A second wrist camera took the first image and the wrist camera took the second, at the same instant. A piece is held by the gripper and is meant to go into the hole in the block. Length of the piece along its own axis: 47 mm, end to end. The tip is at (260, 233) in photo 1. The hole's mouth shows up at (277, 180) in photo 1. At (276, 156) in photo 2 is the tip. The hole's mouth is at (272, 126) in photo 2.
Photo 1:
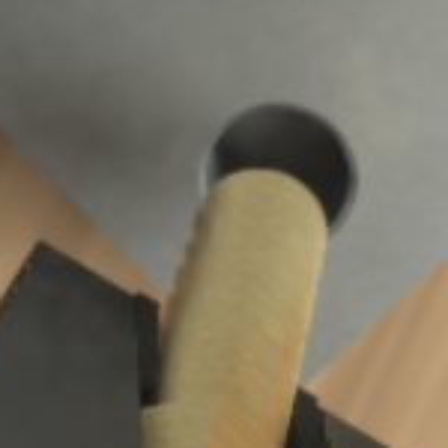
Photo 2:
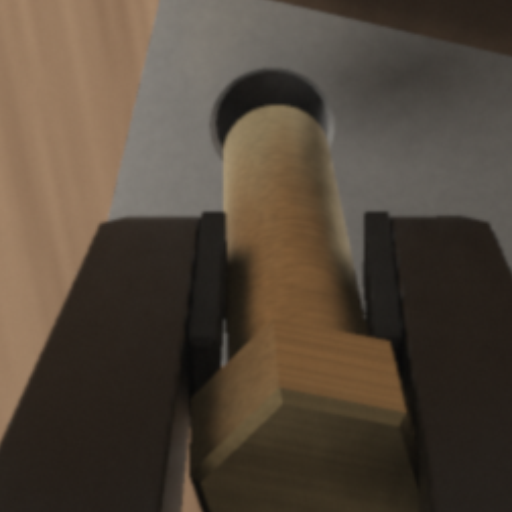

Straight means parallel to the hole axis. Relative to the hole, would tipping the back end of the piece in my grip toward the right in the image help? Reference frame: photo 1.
Yes

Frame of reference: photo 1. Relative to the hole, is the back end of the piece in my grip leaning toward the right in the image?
No

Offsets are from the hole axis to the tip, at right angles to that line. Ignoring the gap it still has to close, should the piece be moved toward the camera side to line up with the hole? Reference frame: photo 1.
Yes

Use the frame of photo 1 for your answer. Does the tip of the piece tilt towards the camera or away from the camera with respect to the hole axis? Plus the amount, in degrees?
towards, 1.9 degrees

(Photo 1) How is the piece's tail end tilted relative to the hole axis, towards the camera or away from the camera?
away

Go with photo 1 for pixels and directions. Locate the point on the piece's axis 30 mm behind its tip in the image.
(207, 426)

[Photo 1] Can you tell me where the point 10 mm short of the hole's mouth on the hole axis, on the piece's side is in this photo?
(274, 228)

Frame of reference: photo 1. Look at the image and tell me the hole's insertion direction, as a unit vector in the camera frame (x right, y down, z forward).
[0.02, -0.24, 0.97]

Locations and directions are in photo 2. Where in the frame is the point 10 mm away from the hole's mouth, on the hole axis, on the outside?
(272, 177)

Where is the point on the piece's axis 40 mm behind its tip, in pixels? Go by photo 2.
(306, 425)

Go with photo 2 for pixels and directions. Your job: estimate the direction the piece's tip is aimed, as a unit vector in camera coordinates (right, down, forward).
[-0.06, -0.27, 0.96]

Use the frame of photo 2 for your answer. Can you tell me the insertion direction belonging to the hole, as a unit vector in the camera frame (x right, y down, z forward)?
[-0.03, -0.32, 0.95]

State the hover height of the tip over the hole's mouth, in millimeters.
8.7 mm

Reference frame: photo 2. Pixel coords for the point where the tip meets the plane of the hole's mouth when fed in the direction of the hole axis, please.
(276, 113)

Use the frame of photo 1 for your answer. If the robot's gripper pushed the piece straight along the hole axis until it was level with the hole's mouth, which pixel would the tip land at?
(263, 191)
